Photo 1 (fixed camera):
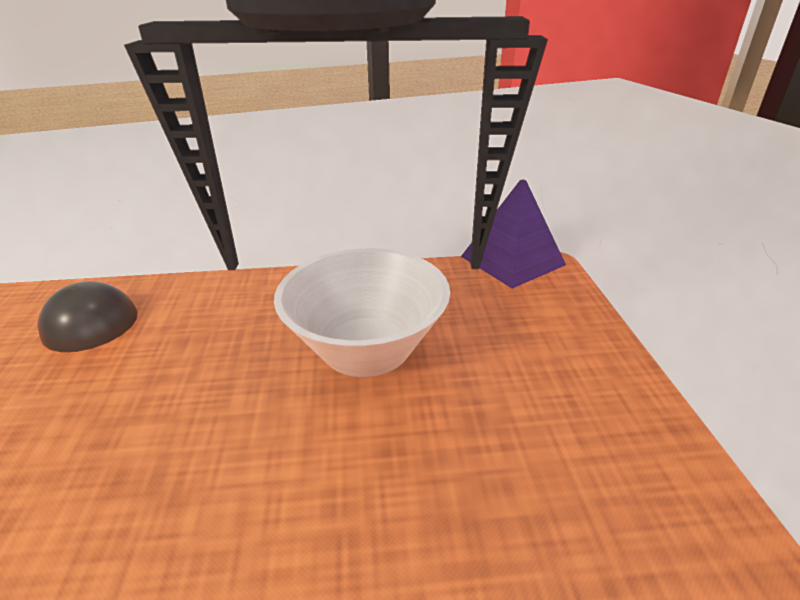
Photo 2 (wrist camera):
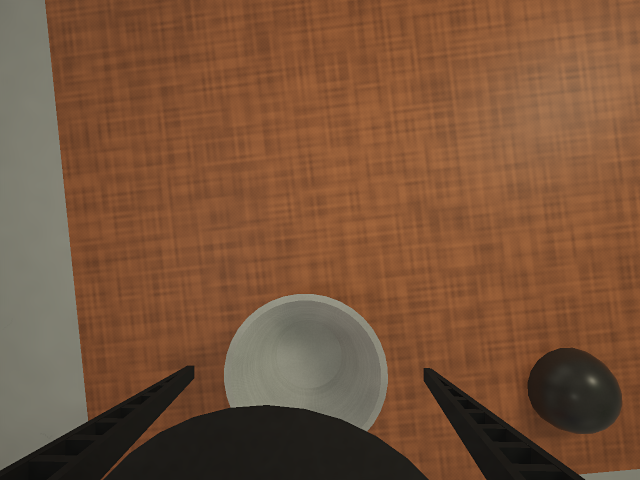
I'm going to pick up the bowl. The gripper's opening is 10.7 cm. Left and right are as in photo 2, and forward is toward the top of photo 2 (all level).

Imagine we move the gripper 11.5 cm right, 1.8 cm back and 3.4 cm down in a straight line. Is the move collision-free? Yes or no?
No
